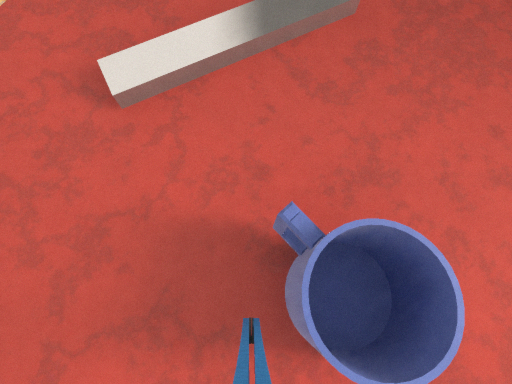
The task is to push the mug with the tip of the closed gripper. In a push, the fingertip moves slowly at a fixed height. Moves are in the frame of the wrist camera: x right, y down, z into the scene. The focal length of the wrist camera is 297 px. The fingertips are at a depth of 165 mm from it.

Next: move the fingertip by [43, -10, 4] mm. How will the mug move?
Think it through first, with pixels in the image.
The push goes from [251, 320] to [326, 301].
In the image, it goes mostly right.
The center of mass is at [346, 288]. Projected to the push's height, it's at [358, 288].
The push's line passes through the center of mass.
Pushing right, through the center of mass, slides it with almost no turn.
Answer: It slides along with almost no turn.

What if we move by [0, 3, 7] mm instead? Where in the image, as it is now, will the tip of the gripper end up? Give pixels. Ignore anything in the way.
[251, 320]

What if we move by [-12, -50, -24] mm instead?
[225, 237]

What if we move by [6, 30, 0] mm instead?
[262, 374]

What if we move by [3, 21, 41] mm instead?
[256, 325]

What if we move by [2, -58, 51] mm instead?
[254, 210]

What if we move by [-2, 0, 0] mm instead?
[247, 320]
